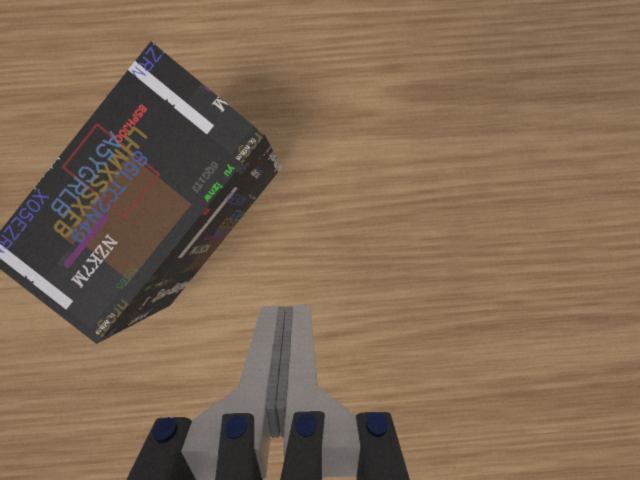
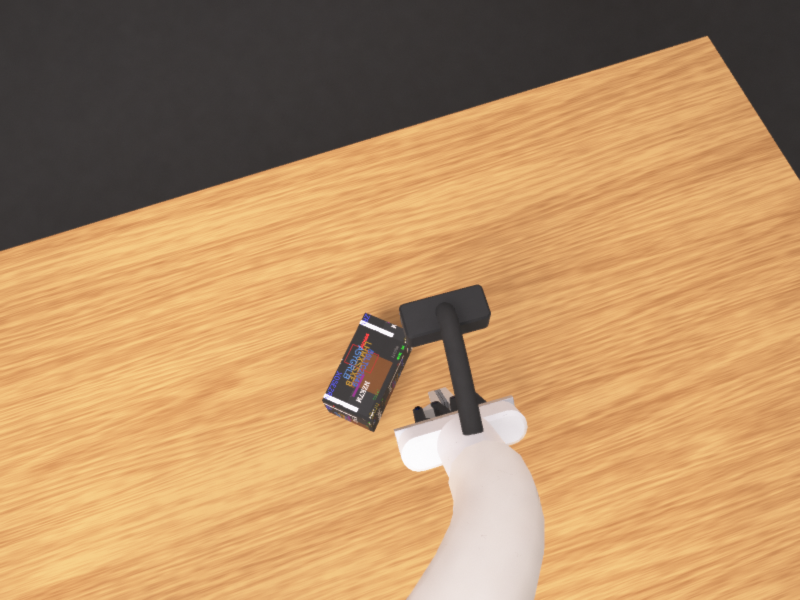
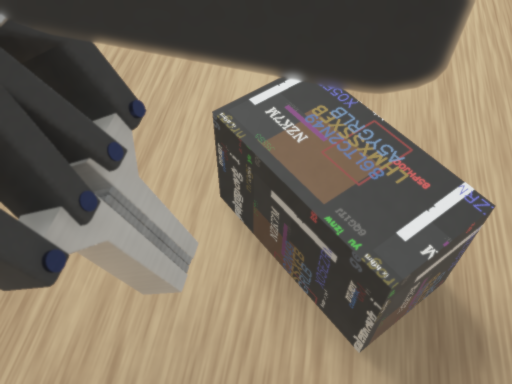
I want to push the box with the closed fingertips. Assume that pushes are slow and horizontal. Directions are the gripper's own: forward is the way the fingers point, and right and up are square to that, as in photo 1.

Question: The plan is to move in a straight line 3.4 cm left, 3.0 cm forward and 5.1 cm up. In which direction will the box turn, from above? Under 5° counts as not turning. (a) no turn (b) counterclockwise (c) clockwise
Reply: b

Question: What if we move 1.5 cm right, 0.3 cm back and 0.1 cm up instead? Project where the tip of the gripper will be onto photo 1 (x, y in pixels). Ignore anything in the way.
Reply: [330, 324]

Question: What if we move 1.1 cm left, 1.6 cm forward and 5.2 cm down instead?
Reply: [274, 373]

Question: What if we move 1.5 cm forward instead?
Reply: [289, 290]

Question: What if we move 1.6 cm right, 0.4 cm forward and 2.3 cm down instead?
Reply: [333, 353]
